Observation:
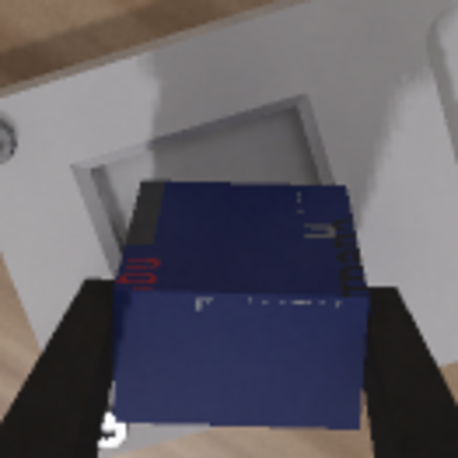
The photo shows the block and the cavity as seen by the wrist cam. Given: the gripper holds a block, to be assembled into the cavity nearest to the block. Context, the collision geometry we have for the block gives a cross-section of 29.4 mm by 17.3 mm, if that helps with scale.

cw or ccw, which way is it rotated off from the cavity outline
cw

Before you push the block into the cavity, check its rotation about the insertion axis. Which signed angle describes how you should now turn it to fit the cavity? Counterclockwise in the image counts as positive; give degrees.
+19°

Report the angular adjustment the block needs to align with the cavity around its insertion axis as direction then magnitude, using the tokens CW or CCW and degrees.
CCW 19

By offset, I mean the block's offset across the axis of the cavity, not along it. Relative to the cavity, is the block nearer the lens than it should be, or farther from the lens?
Farther

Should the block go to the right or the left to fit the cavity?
It should go to the left.
